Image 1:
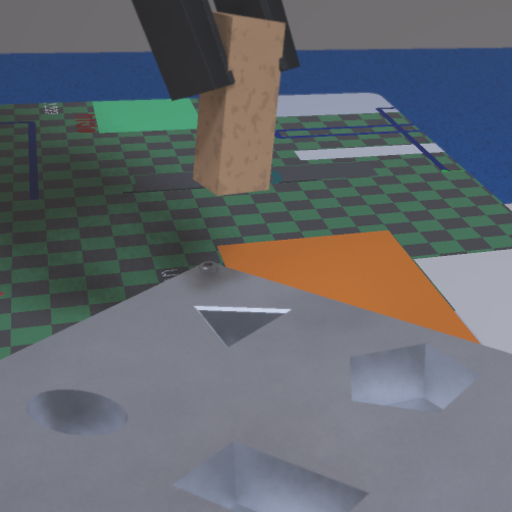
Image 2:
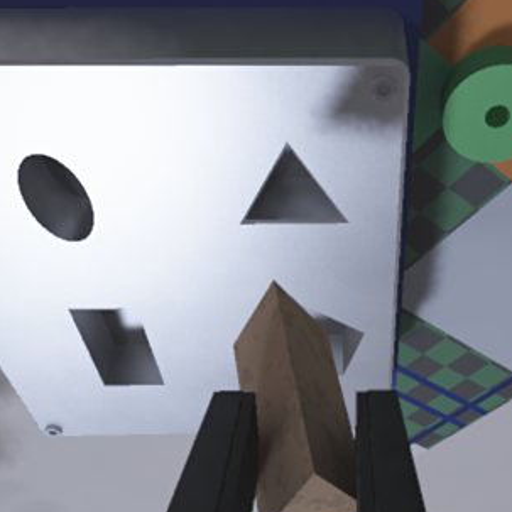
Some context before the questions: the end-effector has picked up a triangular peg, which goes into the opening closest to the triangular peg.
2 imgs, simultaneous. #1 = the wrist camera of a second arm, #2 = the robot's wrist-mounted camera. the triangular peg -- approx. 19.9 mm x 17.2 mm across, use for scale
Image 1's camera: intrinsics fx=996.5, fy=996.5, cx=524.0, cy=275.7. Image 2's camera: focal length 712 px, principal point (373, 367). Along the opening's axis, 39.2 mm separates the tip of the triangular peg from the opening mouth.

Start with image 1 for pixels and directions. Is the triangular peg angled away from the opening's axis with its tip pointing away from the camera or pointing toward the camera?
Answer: toward
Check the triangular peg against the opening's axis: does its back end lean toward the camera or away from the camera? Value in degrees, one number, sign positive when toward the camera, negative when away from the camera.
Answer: -9
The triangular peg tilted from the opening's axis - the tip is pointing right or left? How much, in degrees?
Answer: left, 7 degrees
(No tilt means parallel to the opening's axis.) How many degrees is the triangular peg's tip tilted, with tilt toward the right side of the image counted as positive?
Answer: -7°
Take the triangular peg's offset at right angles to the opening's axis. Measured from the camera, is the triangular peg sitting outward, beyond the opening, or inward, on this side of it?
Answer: Inward
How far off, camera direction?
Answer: 0.7 mm too close to the camera.
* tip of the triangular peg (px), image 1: (226, 188)
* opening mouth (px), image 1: (237, 320)
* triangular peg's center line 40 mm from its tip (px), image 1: (240, 31)
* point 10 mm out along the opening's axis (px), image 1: (236, 287)
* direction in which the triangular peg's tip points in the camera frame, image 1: [-0.16, 0.96, 0.24]
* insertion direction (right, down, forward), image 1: [-0.08, 0.91, 0.41]
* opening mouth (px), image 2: (292, 198)
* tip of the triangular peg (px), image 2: (278, 319)
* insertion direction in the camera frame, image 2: [-0.03, -0.79, 0.61]
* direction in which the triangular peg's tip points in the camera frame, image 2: [-0.23, -0.77, 0.60]
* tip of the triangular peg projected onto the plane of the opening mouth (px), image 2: (286, 196)
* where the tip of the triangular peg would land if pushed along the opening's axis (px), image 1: (232, 321)
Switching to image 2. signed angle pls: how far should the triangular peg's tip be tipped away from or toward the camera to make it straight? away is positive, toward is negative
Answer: -2°
